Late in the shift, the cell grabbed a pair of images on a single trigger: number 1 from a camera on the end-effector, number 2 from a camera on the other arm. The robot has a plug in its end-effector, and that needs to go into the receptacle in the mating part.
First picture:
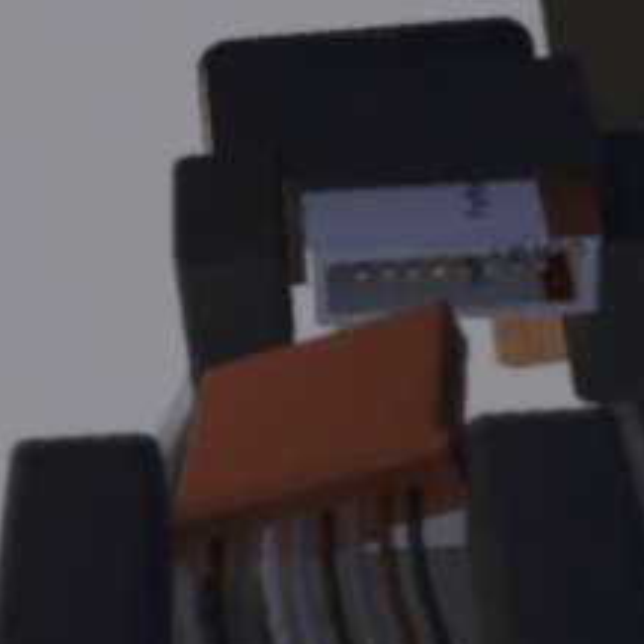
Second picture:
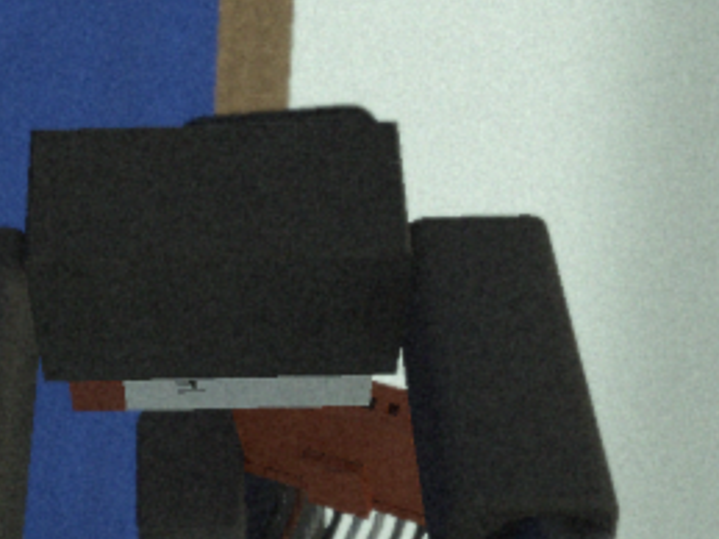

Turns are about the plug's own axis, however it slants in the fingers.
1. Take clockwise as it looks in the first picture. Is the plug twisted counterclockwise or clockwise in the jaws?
Counterclockwise
